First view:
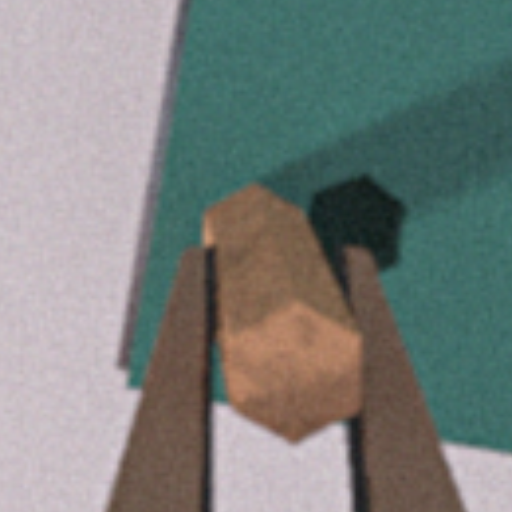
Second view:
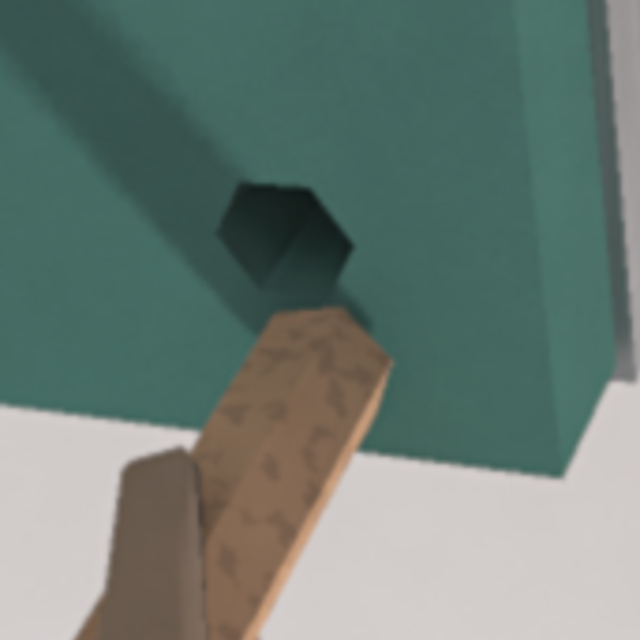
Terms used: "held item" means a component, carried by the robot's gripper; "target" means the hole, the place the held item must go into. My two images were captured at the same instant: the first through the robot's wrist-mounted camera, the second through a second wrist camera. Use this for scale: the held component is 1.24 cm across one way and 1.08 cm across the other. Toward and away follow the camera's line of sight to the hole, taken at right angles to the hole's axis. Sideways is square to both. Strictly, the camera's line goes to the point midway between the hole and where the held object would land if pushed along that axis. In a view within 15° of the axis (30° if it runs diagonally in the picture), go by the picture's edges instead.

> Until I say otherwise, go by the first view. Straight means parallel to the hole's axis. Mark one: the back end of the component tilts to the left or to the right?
right
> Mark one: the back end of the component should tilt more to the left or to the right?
left
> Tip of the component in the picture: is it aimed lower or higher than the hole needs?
higher
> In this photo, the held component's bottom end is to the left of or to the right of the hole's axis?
Left
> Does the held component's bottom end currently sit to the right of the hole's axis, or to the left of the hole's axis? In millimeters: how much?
Left, 11.5 mm
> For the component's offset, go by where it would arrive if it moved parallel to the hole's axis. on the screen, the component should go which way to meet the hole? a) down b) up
b
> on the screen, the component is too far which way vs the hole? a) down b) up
a
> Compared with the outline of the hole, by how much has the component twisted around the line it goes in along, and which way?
Anticlockwise, 9°.
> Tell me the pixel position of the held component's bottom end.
(252, 238)
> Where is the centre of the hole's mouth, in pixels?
(356, 228)
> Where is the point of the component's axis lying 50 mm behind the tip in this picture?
(292, 365)
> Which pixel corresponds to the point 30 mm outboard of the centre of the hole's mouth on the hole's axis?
(378, 271)
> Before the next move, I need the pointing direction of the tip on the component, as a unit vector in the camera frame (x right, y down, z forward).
[-0.03, -0.16, 0.99]
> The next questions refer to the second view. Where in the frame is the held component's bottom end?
(324, 364)
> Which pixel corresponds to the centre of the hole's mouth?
(284, 240)
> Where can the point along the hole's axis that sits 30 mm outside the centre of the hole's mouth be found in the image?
(136, 456)
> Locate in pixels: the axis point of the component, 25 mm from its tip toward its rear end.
(226, 536)
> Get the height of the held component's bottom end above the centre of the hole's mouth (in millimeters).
2.0 mm
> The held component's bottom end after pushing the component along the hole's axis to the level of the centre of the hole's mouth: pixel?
(333, 350)
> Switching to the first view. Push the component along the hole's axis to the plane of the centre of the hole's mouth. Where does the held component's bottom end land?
(252, 236)
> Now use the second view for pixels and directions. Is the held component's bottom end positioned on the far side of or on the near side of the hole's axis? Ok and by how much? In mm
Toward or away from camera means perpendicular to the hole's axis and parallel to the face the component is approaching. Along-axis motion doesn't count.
Far side, 7.7 mm
